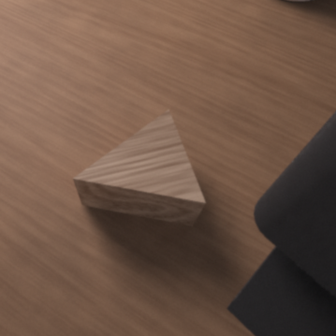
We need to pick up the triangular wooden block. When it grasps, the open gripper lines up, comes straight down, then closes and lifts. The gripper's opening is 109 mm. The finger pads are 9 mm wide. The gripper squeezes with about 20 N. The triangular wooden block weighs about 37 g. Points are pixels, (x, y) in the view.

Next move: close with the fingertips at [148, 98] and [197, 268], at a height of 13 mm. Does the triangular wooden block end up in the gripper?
Yes.
